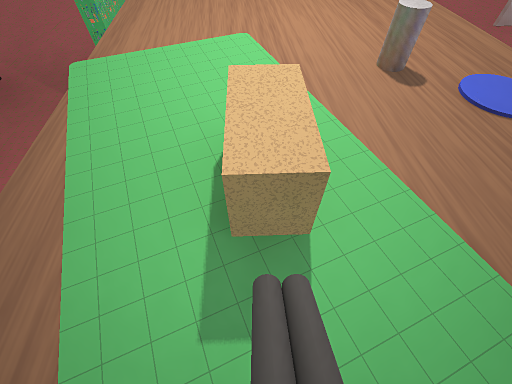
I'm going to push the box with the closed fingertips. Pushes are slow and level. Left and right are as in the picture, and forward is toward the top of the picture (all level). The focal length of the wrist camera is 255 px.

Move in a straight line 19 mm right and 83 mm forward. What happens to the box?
It slides, and turns counterclockwise by about 10° (seen from above).

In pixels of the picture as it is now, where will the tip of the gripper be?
[302, 151]

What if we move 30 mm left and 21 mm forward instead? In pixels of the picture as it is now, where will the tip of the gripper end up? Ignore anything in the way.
[213, 243]
